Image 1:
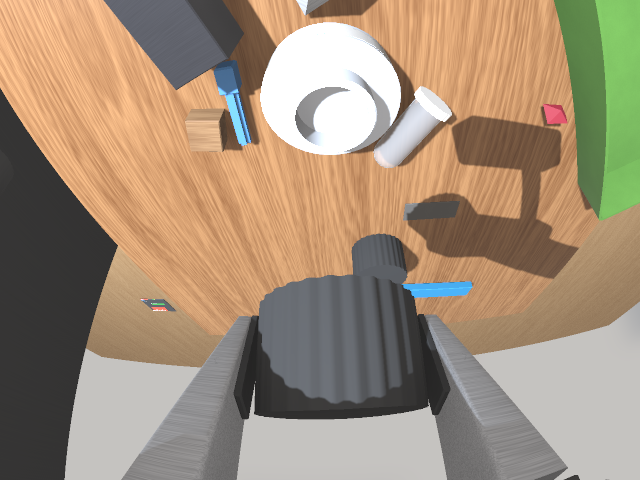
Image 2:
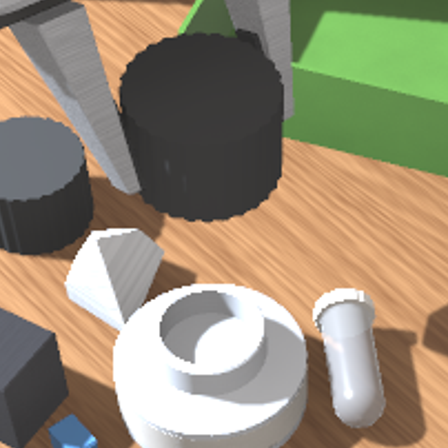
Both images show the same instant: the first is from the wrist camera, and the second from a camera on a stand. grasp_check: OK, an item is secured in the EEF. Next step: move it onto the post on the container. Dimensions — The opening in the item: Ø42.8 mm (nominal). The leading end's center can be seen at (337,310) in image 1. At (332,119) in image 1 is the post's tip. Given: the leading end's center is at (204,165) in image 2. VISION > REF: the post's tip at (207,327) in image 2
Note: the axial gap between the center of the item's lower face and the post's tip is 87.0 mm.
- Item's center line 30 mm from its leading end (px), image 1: (341,410)
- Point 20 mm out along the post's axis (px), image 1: (333,145)
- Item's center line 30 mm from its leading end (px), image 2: (201,90)
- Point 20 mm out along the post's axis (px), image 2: (203,289)
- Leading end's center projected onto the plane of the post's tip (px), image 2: (220,345)
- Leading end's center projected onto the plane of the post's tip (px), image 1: (330,135)
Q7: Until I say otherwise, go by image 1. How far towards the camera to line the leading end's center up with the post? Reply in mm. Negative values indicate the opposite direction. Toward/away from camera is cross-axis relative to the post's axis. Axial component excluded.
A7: +9.5
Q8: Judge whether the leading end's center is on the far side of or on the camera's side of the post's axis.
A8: Far side
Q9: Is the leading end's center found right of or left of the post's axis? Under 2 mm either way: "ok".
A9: ok
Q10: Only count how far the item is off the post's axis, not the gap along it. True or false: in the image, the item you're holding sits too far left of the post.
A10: True
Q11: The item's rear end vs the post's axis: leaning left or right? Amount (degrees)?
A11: Right, 1 degree
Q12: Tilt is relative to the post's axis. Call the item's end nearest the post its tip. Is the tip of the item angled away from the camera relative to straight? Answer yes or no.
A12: no
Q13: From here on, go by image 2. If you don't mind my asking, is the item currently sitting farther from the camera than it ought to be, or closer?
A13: closer
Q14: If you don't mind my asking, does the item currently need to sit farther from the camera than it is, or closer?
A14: farther
